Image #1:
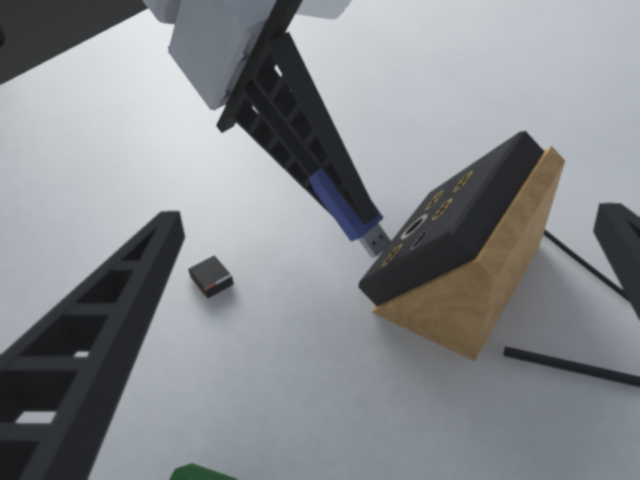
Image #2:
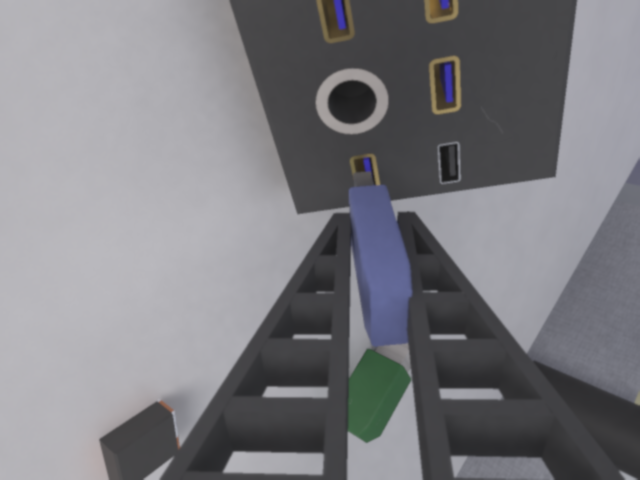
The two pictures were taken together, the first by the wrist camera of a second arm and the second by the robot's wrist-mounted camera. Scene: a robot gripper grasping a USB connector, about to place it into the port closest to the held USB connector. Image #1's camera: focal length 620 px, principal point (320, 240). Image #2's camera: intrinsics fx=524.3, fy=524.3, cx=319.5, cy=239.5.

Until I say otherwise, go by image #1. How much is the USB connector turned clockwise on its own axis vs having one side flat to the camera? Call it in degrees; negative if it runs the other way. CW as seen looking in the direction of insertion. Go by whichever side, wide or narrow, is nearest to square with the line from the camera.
-32
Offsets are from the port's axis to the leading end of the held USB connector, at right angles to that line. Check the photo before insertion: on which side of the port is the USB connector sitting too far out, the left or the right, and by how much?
The left, 2 mm
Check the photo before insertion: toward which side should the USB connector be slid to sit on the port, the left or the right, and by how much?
The right, 2 mm
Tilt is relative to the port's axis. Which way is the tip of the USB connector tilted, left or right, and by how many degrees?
Left, 9 degrees
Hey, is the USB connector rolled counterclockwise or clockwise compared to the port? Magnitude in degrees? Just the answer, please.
8° clockwise
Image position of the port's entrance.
(391, 255)
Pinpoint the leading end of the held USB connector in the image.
(382, 250)
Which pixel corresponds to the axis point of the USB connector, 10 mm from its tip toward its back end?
(370, 233)
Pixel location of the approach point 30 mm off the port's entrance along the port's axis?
(347, 210)
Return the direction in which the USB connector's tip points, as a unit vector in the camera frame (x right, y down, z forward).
[0.58, 0.81, 0.11]
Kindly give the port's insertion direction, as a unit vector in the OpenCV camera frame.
[0.70, 0.71, 0.09]
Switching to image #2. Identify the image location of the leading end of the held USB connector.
(362, 191)
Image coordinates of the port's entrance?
(365, 176)
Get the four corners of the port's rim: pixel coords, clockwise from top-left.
(353, 159), (371, 156), (377, 192), (360, 195)
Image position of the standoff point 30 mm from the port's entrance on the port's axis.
(370, 254)
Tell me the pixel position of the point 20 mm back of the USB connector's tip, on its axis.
(372, 234)
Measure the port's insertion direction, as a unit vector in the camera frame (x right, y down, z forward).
[0.02, -0.69, 0.72]
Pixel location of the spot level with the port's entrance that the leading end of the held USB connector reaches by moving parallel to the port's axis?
(361, 180)
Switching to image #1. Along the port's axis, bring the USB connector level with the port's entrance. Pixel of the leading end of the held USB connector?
(389, 257)
